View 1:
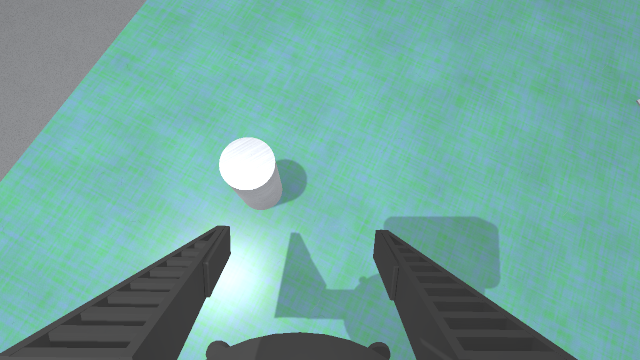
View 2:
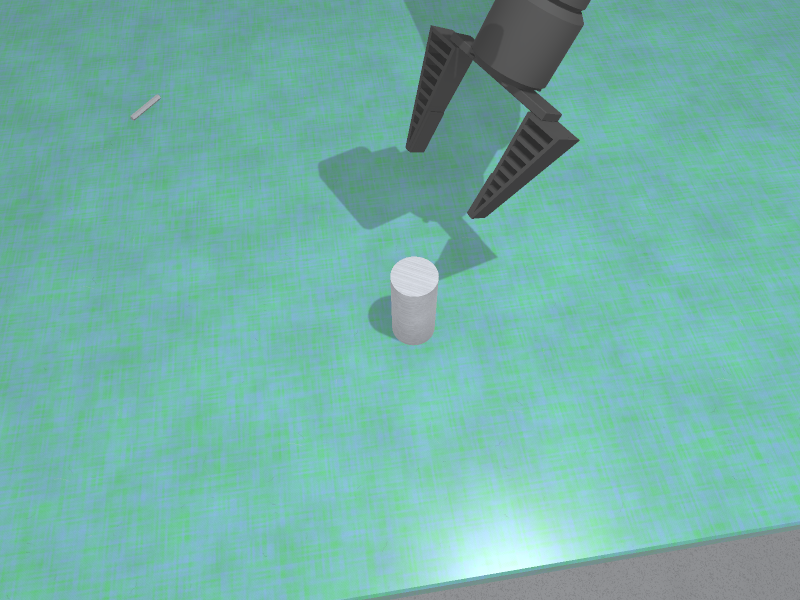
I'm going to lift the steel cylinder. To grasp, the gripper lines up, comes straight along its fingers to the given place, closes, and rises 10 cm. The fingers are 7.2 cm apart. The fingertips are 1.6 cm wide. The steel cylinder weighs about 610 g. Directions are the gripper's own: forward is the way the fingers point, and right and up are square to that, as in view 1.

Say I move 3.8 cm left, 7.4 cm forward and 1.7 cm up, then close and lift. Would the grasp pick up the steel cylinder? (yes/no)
yes

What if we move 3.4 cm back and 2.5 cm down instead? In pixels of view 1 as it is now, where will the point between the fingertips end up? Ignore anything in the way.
(300, 333)

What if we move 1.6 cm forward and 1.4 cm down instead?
(302, 251)

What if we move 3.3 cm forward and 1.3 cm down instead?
(303, 237)

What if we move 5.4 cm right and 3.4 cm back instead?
(435, 282)
